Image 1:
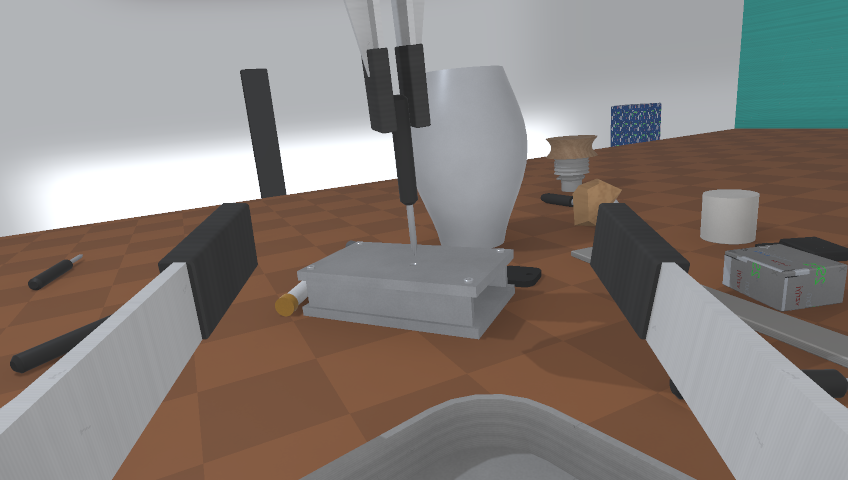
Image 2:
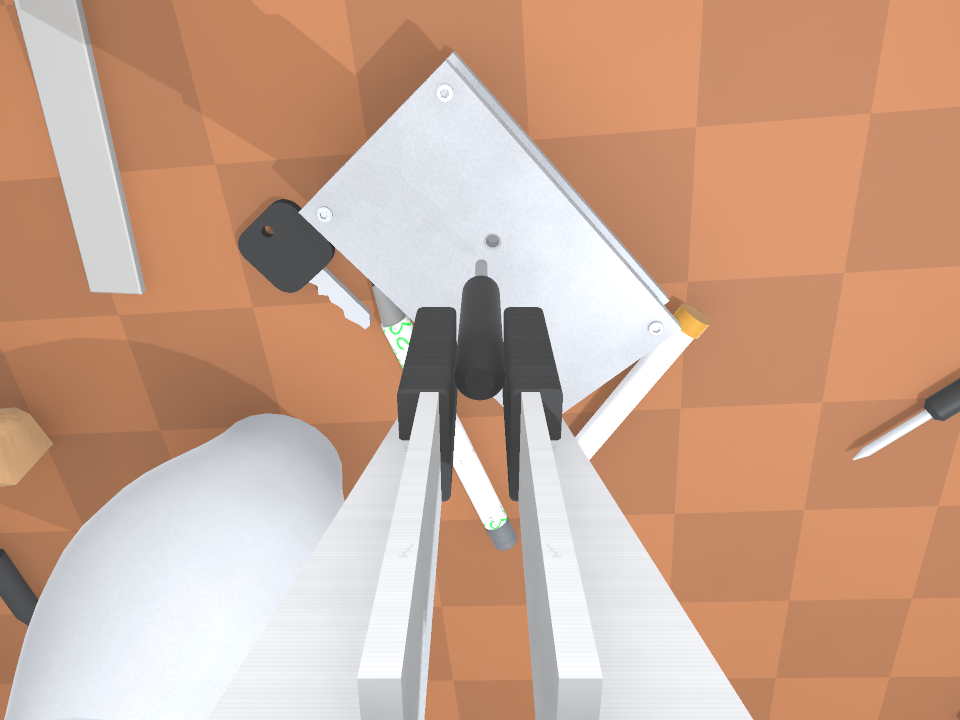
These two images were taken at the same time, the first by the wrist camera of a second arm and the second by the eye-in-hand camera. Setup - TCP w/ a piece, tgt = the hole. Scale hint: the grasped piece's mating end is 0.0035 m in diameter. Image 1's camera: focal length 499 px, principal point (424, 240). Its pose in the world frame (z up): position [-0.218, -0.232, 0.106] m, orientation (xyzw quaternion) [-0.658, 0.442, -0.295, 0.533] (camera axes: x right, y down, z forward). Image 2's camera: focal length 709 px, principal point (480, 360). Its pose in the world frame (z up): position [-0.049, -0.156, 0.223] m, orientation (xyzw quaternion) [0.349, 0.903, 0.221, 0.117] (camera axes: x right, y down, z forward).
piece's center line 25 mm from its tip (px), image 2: (481, 285)
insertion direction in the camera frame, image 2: [0.06, -0.48, 0.87]
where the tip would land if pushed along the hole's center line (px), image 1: (415, 261)
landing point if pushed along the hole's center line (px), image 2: (482, 256)
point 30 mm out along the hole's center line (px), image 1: (408, 209)
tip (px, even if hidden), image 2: (481, 260)
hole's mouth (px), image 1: (413, 264)
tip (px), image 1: (415, 256)

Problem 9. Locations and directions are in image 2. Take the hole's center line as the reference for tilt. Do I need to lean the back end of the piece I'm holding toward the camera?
No.

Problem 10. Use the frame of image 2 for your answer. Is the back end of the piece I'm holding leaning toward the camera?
Yes.

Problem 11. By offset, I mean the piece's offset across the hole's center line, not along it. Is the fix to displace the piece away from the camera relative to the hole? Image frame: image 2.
No
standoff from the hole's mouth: 2.9 mm
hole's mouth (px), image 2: (492, 242)
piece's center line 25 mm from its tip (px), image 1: (410, 212)

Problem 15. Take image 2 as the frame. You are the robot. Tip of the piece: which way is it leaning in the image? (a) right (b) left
b
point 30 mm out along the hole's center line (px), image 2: (487, 281)
